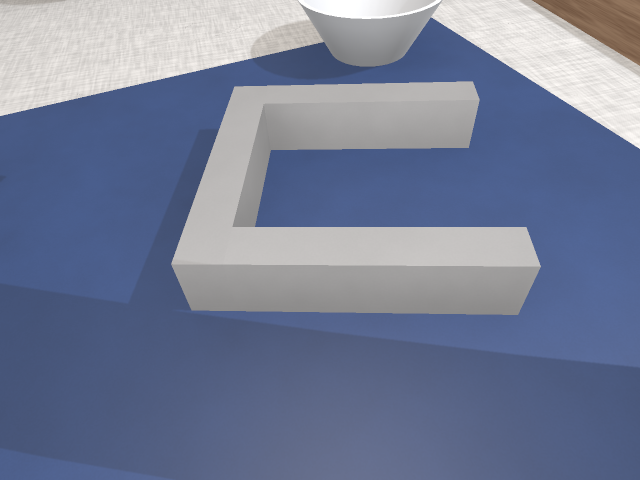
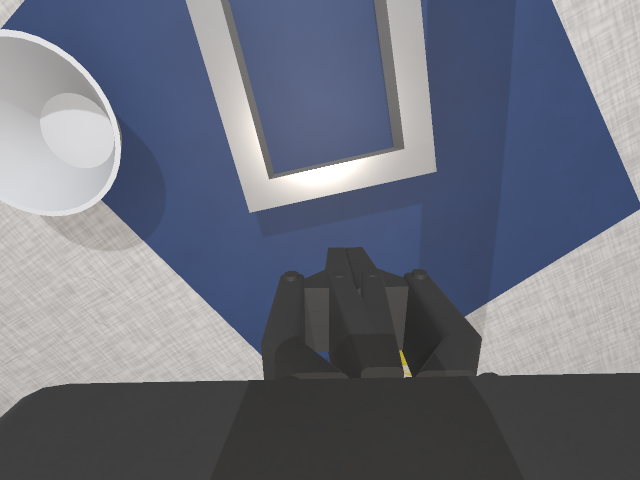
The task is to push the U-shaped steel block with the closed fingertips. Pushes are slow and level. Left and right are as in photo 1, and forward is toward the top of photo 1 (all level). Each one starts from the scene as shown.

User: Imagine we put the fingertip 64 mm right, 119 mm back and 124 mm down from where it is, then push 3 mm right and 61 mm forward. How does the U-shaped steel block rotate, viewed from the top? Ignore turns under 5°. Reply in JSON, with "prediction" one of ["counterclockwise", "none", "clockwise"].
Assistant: {"prediction": "none"}

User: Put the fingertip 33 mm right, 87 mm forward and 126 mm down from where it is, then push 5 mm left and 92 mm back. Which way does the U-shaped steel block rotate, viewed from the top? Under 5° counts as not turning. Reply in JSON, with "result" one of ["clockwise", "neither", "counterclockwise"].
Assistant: {"result": "counterclockwise"}

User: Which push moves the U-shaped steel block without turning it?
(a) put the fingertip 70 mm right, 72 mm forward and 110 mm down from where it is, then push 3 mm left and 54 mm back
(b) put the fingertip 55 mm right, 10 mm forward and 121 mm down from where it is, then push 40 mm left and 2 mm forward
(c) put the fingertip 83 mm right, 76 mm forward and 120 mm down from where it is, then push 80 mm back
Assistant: (a)

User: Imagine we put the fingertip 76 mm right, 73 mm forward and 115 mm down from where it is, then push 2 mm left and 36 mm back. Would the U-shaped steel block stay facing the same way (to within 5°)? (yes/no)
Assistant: yes

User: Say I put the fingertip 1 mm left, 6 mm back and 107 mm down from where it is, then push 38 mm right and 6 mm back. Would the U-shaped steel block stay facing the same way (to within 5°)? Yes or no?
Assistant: Yes

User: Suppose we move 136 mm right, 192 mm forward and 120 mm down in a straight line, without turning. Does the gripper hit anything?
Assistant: Yes.

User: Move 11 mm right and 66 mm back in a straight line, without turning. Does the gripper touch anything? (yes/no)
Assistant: no

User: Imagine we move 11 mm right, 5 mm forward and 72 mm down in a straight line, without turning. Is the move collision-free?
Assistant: Yes
